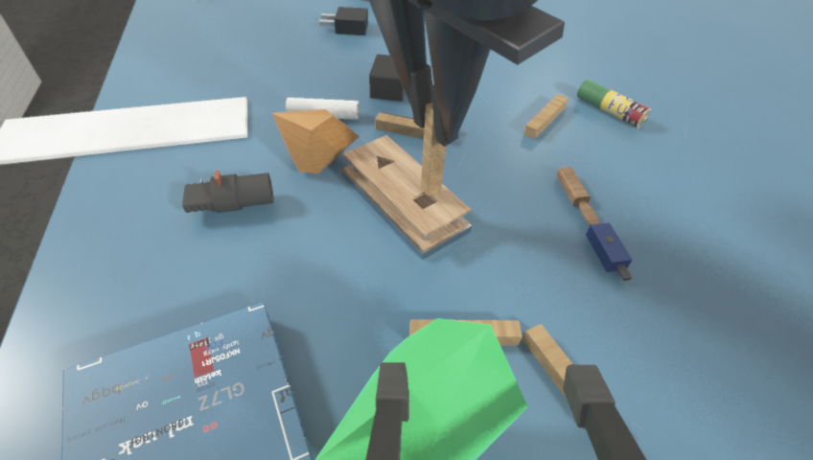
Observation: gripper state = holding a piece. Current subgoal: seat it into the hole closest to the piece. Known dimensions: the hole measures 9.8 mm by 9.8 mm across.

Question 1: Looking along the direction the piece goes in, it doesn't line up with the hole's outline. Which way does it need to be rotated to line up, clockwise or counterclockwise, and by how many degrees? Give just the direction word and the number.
counterclockwise 12

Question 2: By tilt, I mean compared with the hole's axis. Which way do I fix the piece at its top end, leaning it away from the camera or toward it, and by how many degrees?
Toward the camera, 5°

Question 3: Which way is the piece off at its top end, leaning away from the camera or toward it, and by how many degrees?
Away from the camera, 5°

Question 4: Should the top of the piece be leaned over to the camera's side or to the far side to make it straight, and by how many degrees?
To the camera's side, 5 degrees.

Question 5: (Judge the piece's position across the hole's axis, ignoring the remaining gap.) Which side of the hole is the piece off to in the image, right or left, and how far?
Right, 3.0 mm

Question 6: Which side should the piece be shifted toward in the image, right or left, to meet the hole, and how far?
Left, 3.0 mm

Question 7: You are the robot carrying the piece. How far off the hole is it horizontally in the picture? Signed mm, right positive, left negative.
+3.0 mm

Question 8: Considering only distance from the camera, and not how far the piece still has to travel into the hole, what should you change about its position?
Move it closer to the camera

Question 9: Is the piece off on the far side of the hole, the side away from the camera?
Yes

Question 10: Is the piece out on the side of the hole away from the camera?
Yes

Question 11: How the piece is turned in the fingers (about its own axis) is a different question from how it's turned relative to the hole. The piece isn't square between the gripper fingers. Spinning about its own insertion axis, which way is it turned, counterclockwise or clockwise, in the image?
clockwise

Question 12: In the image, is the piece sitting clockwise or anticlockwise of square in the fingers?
clockwise
